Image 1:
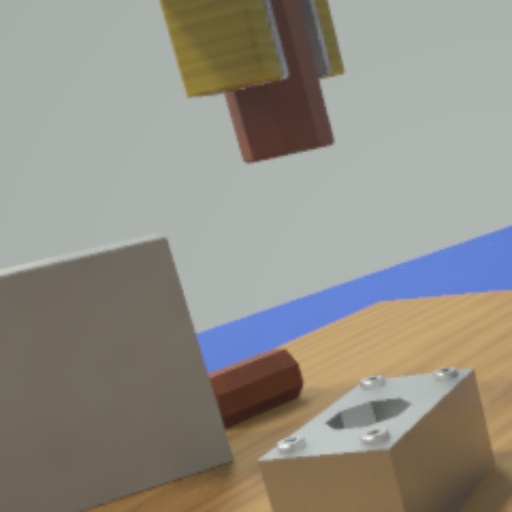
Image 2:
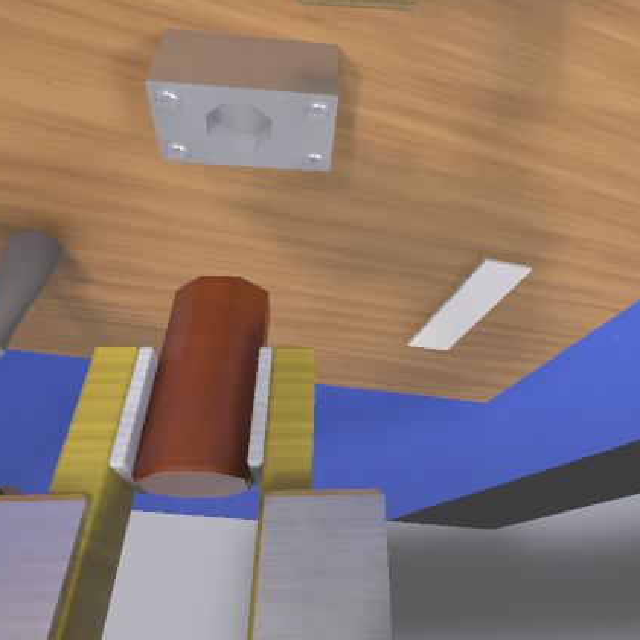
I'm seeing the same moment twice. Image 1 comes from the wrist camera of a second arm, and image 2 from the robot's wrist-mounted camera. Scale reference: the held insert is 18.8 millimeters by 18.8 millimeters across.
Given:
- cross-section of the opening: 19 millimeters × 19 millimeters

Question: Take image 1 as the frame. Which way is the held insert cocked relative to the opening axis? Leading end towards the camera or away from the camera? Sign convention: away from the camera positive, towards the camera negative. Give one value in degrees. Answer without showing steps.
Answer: 0
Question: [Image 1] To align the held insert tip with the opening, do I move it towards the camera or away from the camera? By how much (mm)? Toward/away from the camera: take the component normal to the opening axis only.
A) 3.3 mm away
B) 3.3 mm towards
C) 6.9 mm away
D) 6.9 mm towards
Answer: D
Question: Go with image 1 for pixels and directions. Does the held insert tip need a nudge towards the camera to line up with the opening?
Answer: yes
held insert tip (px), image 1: [290, 154]
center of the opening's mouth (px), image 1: [368, 413]
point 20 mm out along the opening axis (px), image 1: [346, 330]
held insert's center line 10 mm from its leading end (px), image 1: [277, 108]
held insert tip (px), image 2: [225, 298]
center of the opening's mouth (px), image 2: [239, 127]
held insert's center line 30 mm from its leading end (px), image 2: [199, 451]
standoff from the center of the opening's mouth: 59.7 mm
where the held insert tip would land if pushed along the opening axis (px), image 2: [255, 115]
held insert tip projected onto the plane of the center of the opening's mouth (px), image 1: [356, 408]
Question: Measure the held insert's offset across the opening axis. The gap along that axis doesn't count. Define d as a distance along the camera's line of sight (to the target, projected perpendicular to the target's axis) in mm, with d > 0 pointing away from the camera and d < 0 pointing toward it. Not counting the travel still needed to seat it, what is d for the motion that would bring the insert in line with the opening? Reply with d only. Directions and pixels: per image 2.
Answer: 6.2
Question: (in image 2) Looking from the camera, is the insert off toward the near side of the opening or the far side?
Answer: Near side
